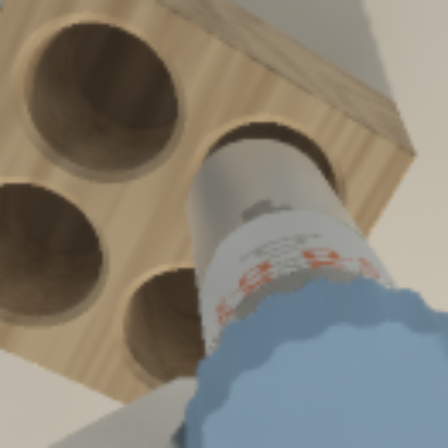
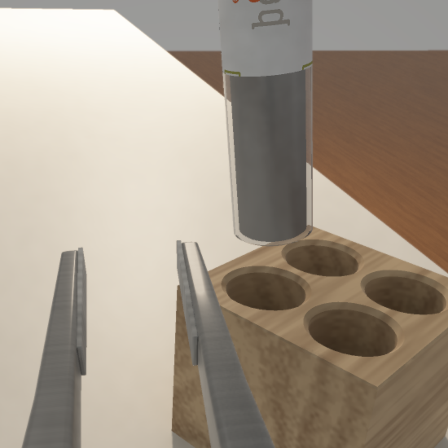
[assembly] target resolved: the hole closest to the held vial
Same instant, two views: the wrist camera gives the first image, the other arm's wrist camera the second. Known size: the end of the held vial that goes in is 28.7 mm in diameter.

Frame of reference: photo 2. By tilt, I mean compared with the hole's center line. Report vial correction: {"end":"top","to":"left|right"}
{"end":"top","to":"right"}
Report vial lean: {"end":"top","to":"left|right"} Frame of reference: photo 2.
{"end":"top","to":"left"}
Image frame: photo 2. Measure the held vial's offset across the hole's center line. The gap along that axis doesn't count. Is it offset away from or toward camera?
Toward
